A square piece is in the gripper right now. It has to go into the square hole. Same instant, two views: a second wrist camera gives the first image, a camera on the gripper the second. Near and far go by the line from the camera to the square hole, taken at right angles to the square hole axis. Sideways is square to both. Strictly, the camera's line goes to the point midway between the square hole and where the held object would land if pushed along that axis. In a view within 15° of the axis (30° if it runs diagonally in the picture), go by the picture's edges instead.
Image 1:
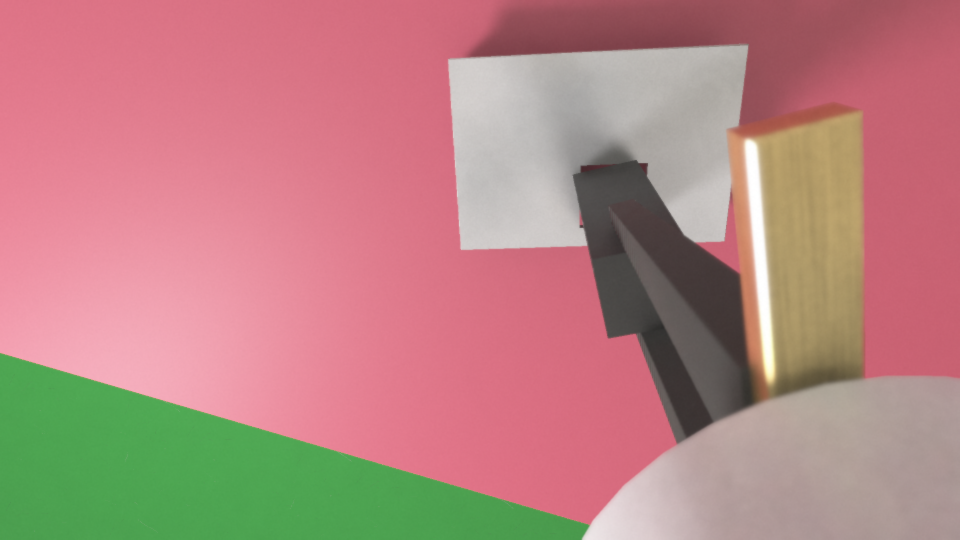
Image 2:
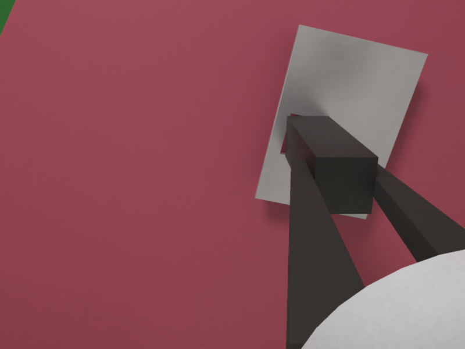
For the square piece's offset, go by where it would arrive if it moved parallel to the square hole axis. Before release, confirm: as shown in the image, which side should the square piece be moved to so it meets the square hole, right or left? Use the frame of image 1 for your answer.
Right

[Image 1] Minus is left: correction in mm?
1.2 mm

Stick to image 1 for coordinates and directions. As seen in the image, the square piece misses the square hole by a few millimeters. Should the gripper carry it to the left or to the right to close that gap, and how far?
To the right, 1.2 mm

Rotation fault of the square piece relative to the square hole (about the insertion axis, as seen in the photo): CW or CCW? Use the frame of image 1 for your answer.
CCW

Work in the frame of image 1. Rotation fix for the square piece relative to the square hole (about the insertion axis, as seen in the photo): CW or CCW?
CW

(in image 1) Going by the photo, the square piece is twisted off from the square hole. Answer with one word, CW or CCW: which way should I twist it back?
CW

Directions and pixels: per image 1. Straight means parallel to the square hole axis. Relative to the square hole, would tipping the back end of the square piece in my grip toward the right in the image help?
Yes
